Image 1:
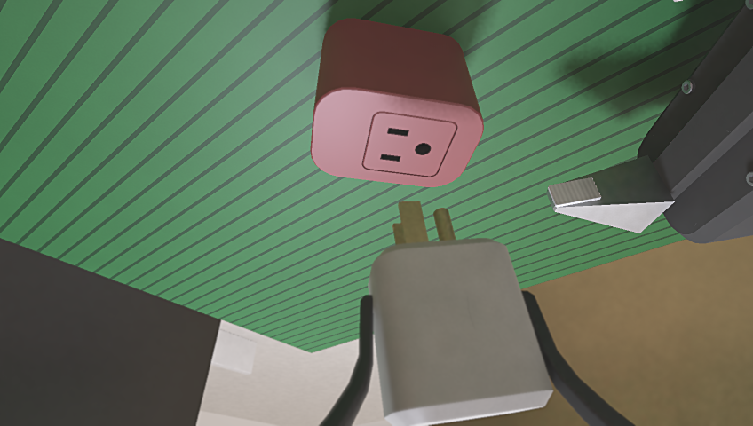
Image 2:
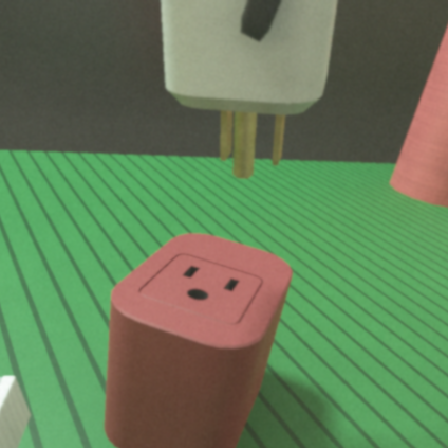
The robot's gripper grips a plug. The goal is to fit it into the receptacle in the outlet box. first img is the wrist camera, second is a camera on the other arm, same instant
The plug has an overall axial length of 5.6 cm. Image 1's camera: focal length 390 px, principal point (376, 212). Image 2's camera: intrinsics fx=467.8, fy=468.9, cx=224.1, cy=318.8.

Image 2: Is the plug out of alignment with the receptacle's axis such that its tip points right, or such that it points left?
right
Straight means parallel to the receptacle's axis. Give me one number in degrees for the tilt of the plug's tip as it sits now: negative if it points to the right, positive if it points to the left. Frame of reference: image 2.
-9°
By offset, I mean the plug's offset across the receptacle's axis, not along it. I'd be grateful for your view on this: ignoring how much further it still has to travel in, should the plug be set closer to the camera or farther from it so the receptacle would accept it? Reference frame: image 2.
farther
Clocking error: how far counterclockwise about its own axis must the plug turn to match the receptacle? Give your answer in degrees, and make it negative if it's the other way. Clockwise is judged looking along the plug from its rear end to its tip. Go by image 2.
-6
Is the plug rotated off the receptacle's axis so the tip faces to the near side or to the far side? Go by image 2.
far side
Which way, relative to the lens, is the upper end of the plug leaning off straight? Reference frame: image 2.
Toward the lens
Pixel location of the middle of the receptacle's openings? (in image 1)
(407, 147)
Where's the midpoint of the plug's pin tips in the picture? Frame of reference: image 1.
(421, 212)
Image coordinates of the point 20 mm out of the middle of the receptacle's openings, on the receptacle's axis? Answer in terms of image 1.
(411, 187)
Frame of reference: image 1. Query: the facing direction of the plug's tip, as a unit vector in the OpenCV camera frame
[-0.13, -0.86, 0.50]
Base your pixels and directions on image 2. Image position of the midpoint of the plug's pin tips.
(247, 166)
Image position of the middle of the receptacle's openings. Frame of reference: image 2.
(205, 285)
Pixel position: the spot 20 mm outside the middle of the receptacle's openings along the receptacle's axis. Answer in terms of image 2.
(217, 218)
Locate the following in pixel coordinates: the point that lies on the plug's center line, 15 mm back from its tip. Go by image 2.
(250, 98)
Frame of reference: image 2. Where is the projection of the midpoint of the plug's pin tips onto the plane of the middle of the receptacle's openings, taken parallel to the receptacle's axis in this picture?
(222, 292)
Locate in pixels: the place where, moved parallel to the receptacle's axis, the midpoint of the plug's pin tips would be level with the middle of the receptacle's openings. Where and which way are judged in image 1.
(413, 136)
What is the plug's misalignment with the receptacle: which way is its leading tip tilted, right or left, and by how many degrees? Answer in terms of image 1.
Left, 5 degrees
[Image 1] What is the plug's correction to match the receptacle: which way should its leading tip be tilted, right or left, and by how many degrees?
Right, 5 degrees
